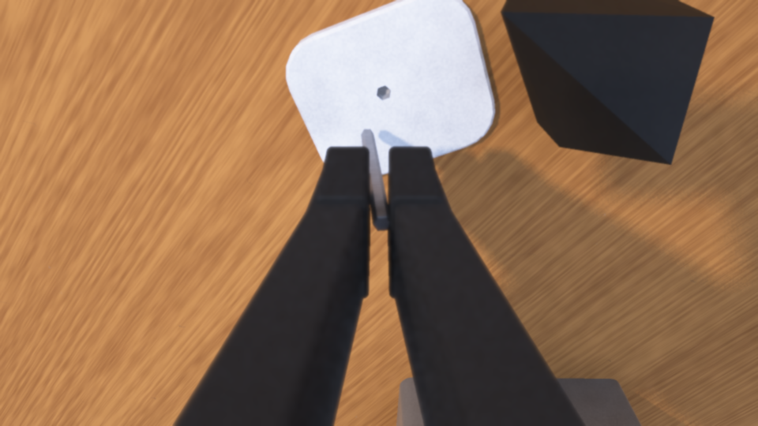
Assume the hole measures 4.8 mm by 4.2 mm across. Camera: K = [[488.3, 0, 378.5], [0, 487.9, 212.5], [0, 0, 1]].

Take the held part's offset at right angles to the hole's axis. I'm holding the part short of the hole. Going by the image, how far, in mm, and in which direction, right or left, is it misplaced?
5.4 mm, left
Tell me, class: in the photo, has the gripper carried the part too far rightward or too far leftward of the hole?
It has carried it too far leftward.
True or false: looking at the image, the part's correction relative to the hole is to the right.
True
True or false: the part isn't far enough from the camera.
False
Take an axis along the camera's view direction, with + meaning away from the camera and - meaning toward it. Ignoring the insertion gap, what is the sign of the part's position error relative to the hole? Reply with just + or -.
+
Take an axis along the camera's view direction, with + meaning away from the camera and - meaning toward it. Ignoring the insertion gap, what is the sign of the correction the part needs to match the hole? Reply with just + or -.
-
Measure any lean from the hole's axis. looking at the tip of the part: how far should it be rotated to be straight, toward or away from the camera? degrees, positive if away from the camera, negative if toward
-3°
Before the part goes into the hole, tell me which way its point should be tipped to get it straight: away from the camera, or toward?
Toward
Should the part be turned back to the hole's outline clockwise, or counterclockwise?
counterclockwise
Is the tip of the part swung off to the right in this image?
No.
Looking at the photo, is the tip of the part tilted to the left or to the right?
To the left.
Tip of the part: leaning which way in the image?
Left
